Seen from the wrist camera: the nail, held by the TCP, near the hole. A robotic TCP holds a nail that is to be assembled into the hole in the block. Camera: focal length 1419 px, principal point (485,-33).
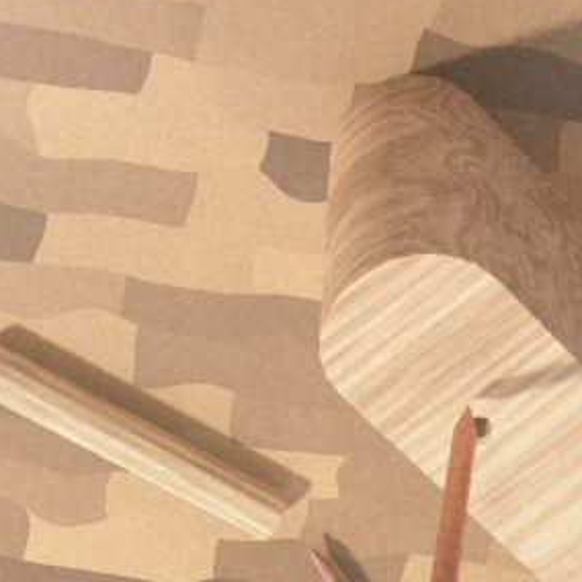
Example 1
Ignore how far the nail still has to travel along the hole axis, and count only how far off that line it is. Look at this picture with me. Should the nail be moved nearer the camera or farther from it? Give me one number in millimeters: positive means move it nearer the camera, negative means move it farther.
-4.4 mm

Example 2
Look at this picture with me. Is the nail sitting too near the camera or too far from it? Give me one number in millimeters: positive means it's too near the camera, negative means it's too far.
+4.4 mm

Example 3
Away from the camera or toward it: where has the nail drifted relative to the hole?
Toward it

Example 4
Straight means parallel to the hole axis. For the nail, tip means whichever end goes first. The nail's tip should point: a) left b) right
a

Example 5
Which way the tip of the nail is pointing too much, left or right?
It points too much to the right.

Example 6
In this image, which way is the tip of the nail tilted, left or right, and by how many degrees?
Right, 9 degrees

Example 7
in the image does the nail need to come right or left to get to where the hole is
right

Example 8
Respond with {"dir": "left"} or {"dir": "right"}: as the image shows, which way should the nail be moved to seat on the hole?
{"dir": "right"}
